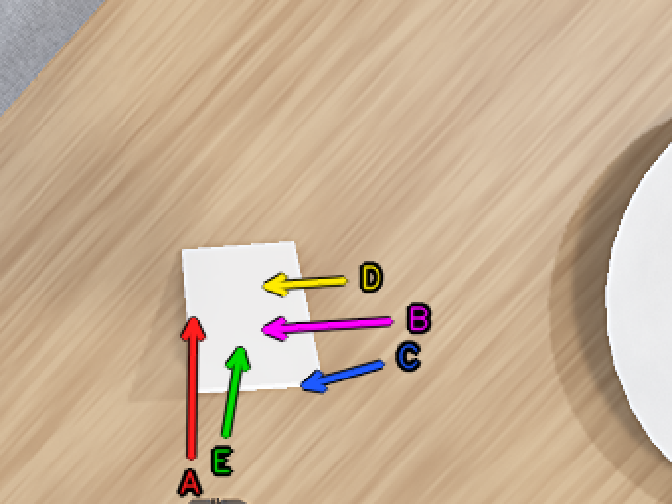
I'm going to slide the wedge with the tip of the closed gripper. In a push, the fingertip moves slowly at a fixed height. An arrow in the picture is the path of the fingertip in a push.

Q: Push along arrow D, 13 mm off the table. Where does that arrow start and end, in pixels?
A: From (343, 280) to (267, 285)

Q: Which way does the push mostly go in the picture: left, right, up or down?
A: left

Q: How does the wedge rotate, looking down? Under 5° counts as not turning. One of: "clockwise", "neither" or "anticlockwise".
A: anticlockwise
